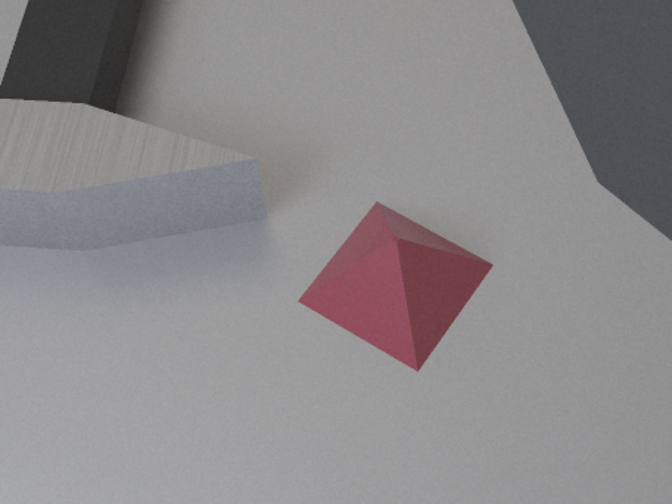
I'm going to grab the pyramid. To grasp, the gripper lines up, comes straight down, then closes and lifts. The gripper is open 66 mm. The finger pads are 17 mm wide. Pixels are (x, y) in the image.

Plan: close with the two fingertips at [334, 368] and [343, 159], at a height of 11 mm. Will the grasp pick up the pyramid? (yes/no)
no
